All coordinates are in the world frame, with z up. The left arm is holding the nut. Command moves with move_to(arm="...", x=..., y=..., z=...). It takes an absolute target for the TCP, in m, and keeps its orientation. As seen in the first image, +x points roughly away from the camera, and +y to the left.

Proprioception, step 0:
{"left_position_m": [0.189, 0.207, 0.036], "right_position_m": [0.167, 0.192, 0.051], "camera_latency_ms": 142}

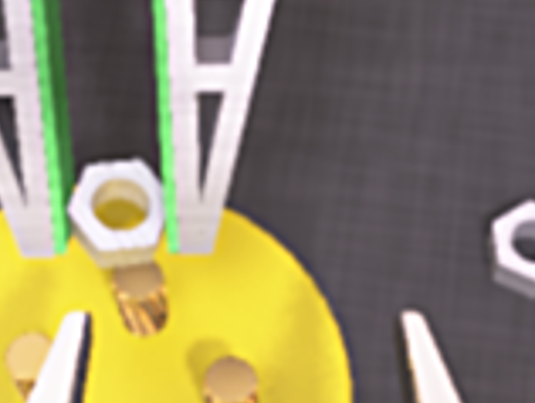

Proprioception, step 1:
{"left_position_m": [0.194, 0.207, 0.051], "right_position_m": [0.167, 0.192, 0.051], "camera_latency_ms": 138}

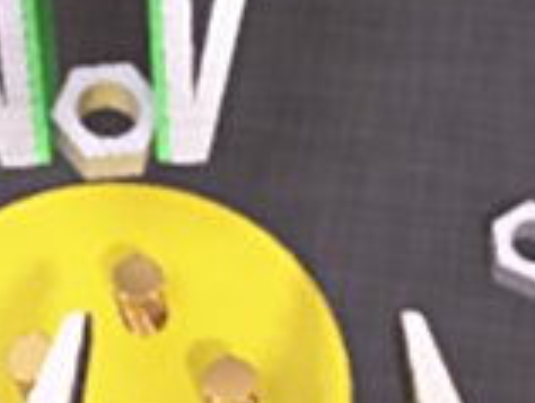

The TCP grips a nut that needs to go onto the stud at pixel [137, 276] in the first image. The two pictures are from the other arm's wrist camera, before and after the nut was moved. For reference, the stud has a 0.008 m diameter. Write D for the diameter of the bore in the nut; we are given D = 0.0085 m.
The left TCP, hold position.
move_to(arm="left", x=0.194, y=0.207, z=0.051)
